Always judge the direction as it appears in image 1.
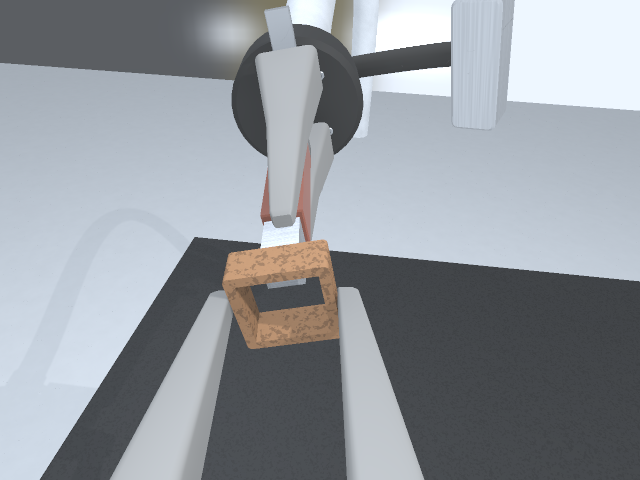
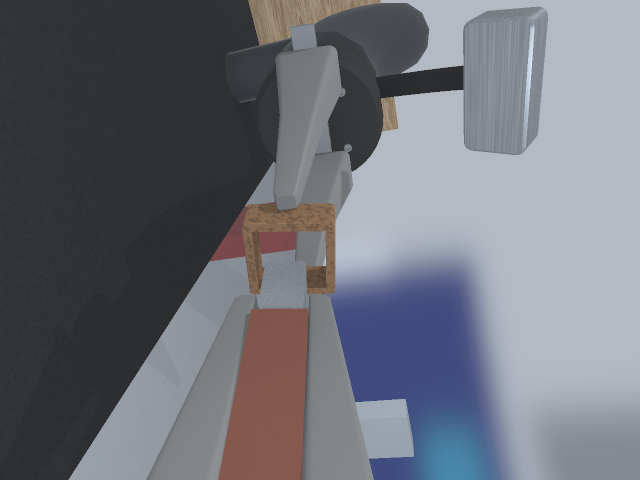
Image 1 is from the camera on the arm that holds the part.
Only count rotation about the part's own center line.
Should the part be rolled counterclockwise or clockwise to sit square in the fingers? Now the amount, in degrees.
Clockwise, 7.5 deg
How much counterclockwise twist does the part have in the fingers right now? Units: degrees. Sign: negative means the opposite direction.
7.5
